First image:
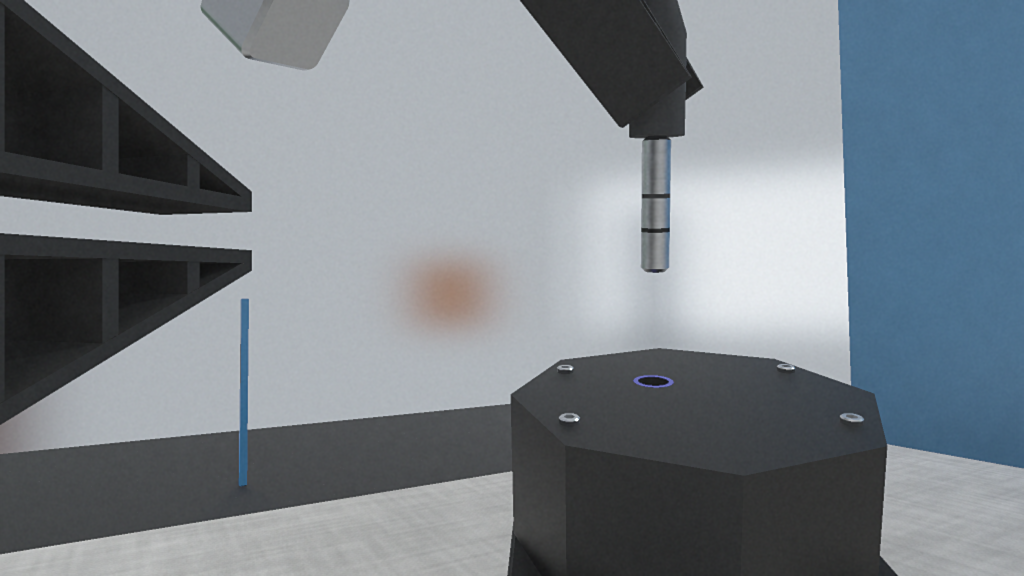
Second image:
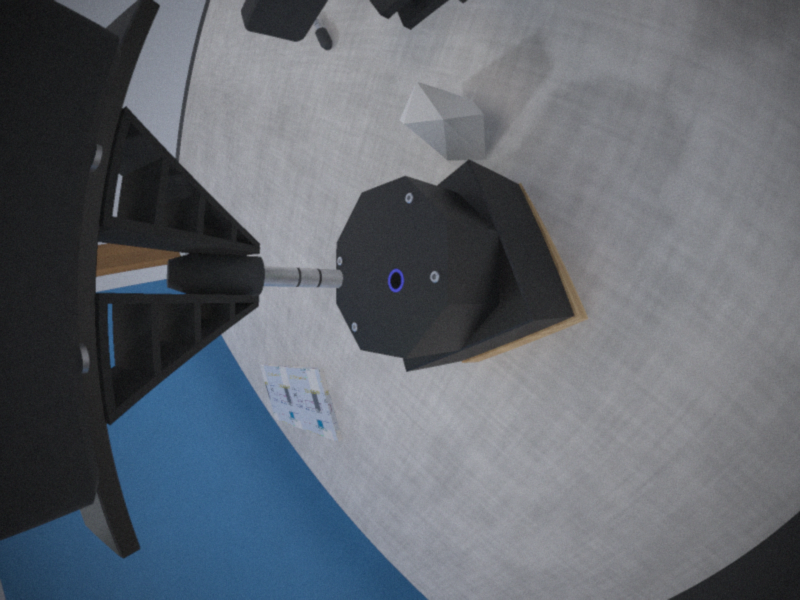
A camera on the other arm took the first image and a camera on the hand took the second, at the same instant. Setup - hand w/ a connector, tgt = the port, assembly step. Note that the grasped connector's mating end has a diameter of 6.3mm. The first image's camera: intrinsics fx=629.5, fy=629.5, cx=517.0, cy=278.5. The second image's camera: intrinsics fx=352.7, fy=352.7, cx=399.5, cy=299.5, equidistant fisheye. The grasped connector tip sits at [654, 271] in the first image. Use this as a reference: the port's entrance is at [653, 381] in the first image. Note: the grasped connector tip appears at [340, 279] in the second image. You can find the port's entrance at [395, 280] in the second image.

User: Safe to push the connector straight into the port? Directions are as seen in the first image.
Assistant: Yes. It's lined up and straight, so guide it straight in.
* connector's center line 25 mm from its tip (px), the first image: [656, 159]
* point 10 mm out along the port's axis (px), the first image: [653, 339]
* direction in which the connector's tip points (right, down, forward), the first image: [0.02, 0.99, 0.15]
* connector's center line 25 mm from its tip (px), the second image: [273, 276]
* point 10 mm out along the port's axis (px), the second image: [375, 279]
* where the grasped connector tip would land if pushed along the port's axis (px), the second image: [395, 281]
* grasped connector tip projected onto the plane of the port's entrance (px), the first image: [653, 380]
